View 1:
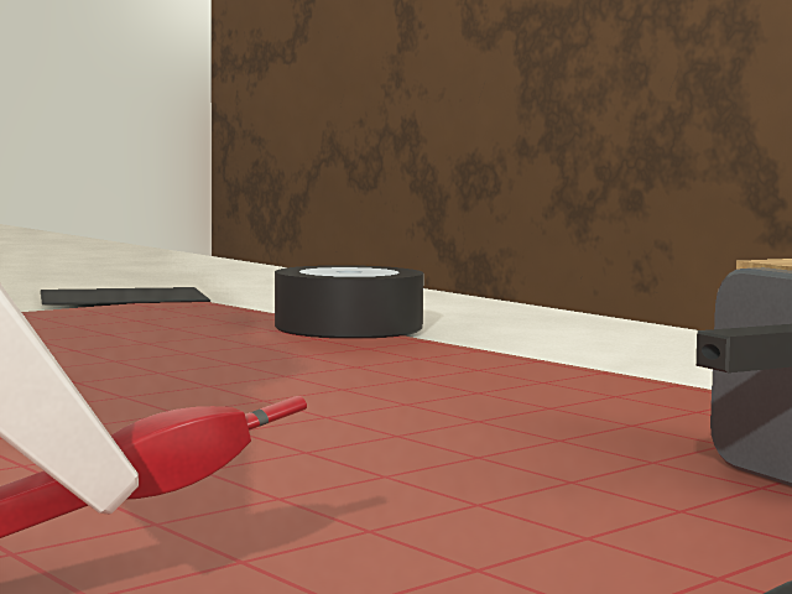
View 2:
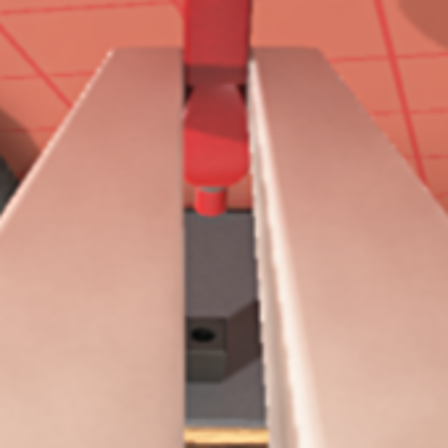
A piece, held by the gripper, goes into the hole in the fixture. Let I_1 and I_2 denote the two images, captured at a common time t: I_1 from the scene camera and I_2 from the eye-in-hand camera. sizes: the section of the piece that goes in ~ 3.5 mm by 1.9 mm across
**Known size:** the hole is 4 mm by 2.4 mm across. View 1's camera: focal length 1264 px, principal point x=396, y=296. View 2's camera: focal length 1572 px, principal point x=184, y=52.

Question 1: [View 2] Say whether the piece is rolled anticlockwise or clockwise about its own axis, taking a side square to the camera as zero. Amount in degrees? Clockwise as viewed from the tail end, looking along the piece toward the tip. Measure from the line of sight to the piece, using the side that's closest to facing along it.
Anticlockwise, 3 degrees

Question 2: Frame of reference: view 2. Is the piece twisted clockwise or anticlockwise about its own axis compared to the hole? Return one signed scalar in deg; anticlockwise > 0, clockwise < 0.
2

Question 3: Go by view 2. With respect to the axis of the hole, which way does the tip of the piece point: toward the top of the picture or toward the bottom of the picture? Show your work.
Tip at x=211, y=208
30 mm back along its center line: x=215, y=59
If it were straight, that would be at x=217, y=129
The difference has a component of 72.4 px toward the top of the picture
At about 9.98 px/mm, that's 72.4 / 9.98 = 7.3 mm
Its tail end leans asin(7.3 / 30) = 14° that way, so its tip points toward the bottom of the picture
Answer: Down

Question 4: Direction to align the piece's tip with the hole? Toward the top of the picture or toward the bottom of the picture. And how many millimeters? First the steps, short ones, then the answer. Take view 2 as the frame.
Tip at x=211, y=208, hole at x=202, y=334
Gap along the axis ≈ 69.8 mm
Pushed straight in, it lands at x=202, y=321
Its miss has a component of 13.7 px toward the top of the picture
Scale that way ≈ 6.51 px/mm
Offset = 13.7 / 6.51 = 2.1 mm
Answer: Down, 2.1 mm

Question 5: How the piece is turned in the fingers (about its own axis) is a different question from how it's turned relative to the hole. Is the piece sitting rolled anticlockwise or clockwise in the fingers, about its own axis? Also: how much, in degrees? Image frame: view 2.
0 degrees
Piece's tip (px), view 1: x=301, y=402
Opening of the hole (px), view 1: x=710, y=351
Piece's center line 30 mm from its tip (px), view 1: x=76, y=484
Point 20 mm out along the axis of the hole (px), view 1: x=608, y=360
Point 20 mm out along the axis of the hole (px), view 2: x=204, y=310
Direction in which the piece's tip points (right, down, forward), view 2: [0.00, 0.56, 0.83]
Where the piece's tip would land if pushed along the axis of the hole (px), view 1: x=710, y=365

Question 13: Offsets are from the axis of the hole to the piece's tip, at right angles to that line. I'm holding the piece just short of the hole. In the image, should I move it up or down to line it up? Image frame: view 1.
up

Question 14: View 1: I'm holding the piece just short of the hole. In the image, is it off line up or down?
down
